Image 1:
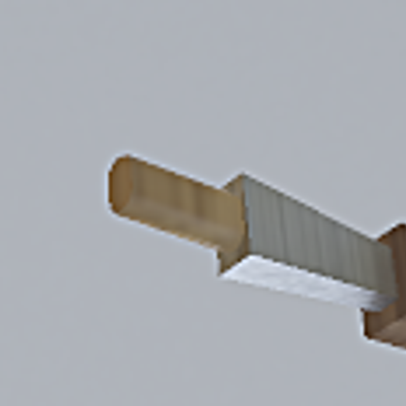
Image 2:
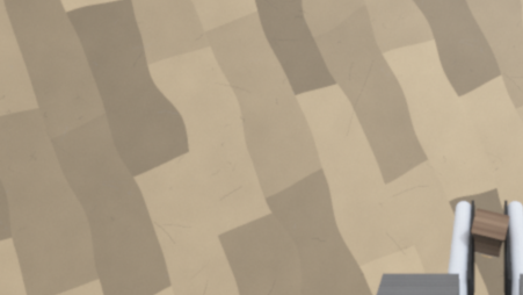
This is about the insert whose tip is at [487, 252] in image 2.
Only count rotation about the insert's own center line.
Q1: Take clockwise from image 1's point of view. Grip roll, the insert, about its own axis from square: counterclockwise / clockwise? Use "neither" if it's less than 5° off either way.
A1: counterclockwise
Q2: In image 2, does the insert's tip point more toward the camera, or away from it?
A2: away
